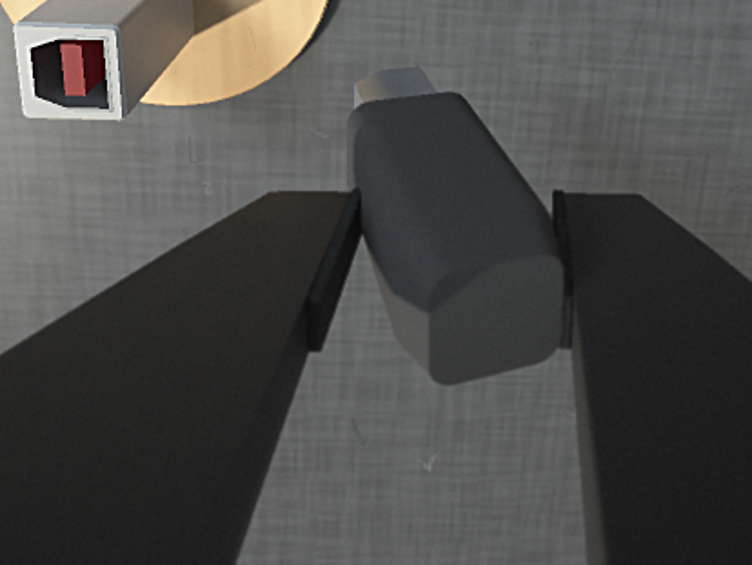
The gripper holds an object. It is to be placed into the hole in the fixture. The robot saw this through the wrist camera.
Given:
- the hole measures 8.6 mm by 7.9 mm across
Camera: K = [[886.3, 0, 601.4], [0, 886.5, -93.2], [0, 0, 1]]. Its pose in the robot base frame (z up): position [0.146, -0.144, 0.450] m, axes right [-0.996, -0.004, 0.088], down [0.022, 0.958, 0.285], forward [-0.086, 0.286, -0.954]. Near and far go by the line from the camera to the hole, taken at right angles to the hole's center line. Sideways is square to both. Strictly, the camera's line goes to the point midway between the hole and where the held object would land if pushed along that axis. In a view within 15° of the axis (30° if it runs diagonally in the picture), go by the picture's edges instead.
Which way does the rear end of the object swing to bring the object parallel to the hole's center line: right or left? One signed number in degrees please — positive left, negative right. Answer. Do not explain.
11
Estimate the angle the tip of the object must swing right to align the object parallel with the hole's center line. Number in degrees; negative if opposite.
11
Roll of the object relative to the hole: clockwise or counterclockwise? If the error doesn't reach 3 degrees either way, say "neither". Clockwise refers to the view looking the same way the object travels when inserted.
neither
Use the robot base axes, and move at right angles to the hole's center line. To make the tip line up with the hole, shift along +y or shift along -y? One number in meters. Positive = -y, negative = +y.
0.0033
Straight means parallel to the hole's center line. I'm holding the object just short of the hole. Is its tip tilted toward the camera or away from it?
Away from the camera.
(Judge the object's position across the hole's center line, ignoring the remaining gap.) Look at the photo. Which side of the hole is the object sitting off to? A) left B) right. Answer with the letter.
B
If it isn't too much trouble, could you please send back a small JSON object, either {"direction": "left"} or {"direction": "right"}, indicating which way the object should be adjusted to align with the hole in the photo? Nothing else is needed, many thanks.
{"direction": "left"}
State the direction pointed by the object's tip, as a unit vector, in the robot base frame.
[0.32, 0.11, -0.94]
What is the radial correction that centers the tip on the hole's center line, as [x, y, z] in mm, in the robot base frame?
[35.7, -3.3, 0.0]
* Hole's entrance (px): x=69, y=73
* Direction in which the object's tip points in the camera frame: [-0.40, -0.16, 0.90]
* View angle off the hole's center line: 36 degrees
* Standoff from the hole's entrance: 0.0036 m
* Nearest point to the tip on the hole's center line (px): x=53, y=89
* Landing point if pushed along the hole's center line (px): x=391, y=87
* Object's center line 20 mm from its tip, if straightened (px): x=356, y=209
